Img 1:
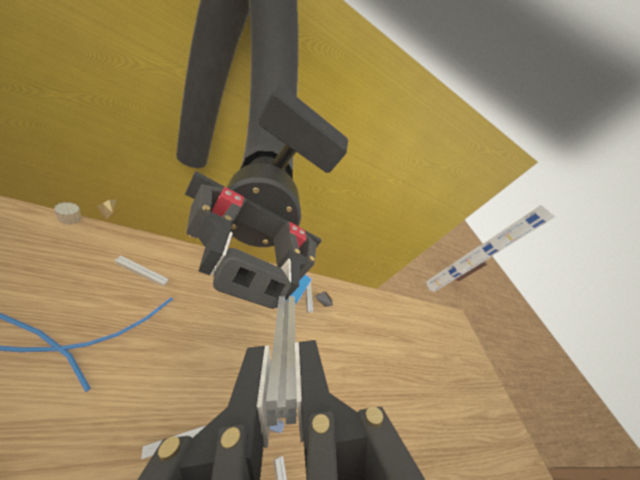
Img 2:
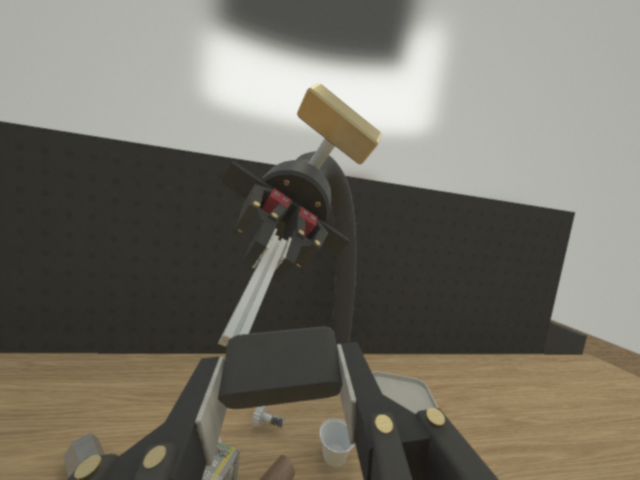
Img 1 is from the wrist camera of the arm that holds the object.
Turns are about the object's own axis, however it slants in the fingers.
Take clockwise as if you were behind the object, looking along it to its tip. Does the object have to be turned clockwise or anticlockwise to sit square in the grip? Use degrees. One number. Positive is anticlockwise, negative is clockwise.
+5
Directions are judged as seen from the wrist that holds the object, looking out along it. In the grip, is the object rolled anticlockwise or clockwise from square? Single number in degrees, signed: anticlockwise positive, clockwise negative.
-5
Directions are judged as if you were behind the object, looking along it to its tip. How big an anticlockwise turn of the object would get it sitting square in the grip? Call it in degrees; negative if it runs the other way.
+5
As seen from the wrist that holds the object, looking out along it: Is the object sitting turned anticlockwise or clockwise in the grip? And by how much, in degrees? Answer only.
Clockwise, 5°
